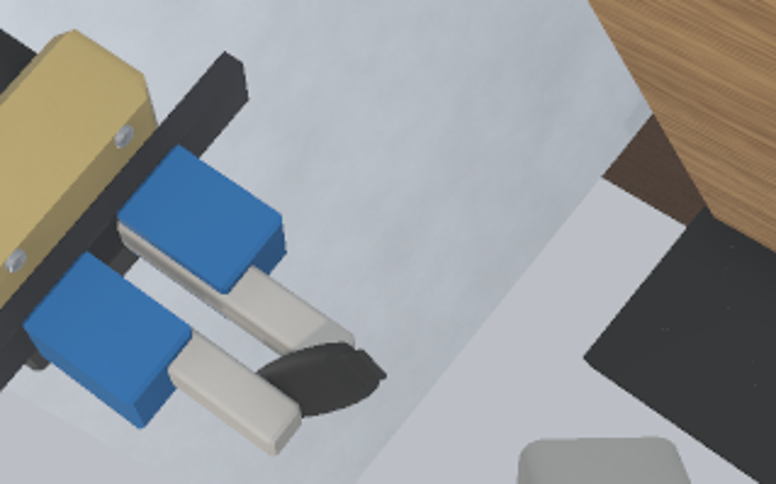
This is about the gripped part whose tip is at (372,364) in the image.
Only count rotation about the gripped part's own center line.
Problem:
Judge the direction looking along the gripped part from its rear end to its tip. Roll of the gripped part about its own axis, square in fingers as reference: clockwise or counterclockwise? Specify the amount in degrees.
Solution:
6° counterclockwise
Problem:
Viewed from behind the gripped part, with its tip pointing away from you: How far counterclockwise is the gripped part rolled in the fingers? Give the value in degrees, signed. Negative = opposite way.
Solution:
6
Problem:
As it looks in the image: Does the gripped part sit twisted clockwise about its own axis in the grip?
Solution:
Yes
